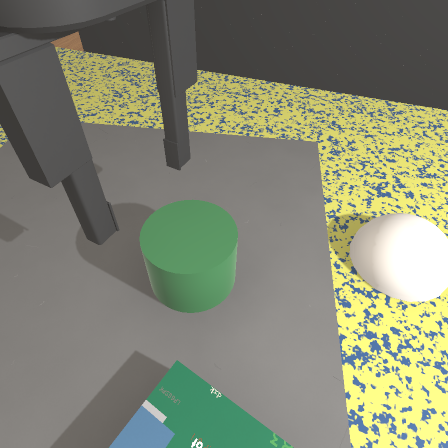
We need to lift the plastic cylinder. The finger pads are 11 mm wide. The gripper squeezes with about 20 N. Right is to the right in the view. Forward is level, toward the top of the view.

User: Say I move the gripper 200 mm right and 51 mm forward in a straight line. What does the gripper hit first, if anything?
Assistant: Nothing
